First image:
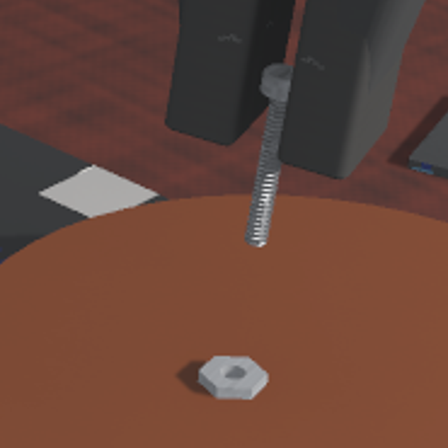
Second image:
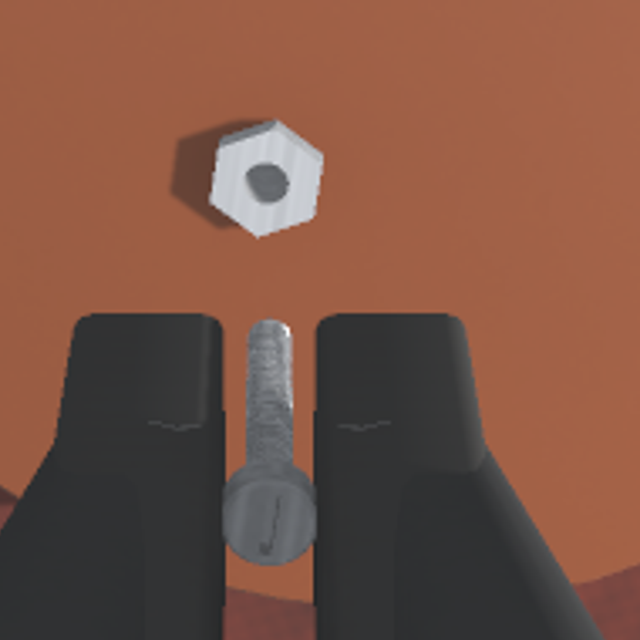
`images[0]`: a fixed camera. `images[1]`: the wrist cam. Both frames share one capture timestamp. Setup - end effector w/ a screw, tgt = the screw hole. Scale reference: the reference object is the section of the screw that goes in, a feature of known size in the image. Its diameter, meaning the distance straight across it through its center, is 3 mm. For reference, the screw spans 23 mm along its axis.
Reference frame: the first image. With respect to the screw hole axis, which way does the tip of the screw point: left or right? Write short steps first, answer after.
Tip at (255, 241)
20 mm back along its center line: (282, 96)
If it were straight, that would be at (269, 97)
The difference has a component of 12.6 px right
At about 8.17 px/mm, that's 12.6 / 8.17 = 1.5 mm
Its tail end leans asin(1.5 / 20) = 4° that way, so its tip points left
Final answer: left
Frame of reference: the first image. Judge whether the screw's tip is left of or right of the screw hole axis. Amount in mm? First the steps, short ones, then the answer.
Tip at (255, 241), screw hole at (233, 372)
Gap along the axis ≈ 20.5 mm
Pushed straight in, it lands at (241, 379)
Its miss has a component of 9.2 px right
Scale that way ≈ 7.57 px/mm
Offset = 9.2 / 7.57 = 1.2 mm
Final answer: right, 1.2 mm
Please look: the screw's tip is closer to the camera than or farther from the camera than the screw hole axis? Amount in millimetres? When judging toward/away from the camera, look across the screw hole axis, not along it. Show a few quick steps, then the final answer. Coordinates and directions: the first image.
The first image: tip at (255, 241), screw hole at (233, 372)
The second image: tip at (269, 337), screw hole at (266, 183)
Let g be the gap along the axis, d the offset away from the first image's camera, and s the offset to the right in the first image
s ≈ 1.2 mm
In the first image it looks 16.8 mm out along the axis: 0.86 g + 0.52 d = 16.8
In the second image it looks 10.1 mm out along the axis: 0.45 g - 0.81 d - 0.36 s = 10.1
Solving: g = 20.5 mm, d = -1.6 mm
Final answer: closer, 1.6 mm
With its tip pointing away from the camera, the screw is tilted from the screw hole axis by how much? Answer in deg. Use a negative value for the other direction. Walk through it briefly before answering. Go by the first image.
If it were straight, the screw would be seen about 62° from end-on
It's seen about 64° from end-on
Its tail end leans 64 - 62 = 2° farther from the camera, so its tip points closer to the camera
Final answer: -2
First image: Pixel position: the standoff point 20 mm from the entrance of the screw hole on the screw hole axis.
(246, 238)
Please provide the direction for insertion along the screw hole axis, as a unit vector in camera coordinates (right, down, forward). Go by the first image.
[-0.08, 0.82, 0.57]
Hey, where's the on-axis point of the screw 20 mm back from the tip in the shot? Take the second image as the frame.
(269, 496)
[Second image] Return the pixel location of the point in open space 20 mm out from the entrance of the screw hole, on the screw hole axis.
(246, 317)
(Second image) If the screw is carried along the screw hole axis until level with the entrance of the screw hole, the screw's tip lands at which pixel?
(287, 197)
